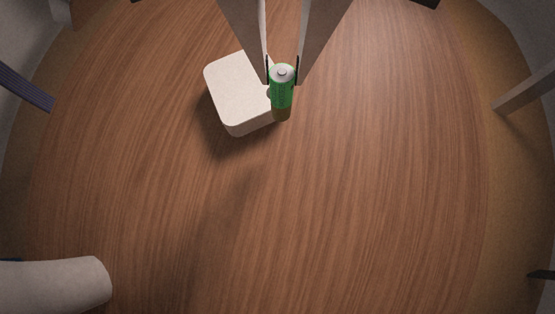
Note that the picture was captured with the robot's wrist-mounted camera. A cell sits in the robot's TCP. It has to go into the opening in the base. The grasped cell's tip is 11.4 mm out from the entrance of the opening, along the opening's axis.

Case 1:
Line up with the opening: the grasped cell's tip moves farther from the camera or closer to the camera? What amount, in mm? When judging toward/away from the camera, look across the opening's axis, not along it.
25.1 mm farther
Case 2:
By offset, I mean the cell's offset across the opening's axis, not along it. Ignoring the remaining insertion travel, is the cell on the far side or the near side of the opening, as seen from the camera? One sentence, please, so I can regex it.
It is on the near side.
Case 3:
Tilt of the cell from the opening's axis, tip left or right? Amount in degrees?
0 degrees
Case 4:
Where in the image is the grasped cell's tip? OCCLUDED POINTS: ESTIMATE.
(281, 113)
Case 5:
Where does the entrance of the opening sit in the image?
(275, 92)
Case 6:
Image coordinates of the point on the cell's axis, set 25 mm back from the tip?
(281, 96)
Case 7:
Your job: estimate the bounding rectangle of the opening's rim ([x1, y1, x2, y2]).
[266, 85, 284, 100]
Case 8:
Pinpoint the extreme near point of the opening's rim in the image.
(275, 100)
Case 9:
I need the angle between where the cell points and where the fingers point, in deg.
4
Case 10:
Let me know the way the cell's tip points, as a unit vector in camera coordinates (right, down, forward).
[0.01, 0.24, 0.97]
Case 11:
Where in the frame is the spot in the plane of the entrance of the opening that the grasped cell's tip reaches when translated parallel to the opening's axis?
(280, 119)
